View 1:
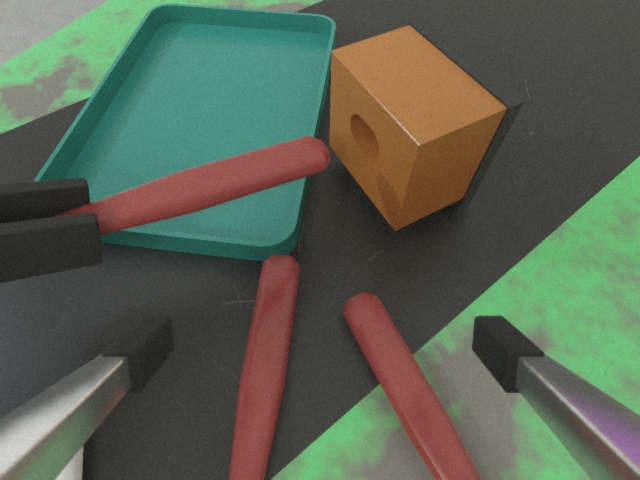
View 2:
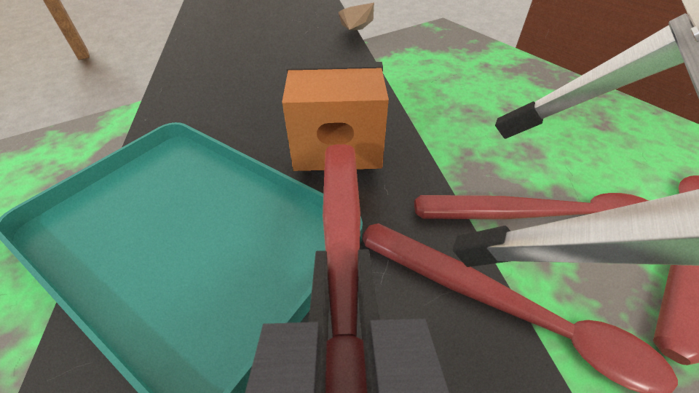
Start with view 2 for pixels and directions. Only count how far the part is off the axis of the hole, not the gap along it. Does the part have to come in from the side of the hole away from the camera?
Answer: No
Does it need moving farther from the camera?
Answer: Yes.
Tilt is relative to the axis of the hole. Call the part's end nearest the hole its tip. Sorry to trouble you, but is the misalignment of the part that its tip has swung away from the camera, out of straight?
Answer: Yes
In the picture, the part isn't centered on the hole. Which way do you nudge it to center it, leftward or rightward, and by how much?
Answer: Leftward, 3 mm
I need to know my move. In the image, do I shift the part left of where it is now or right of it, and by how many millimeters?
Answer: Left of it, 3 mm
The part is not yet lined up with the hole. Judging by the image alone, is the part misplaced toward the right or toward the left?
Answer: Toward the right
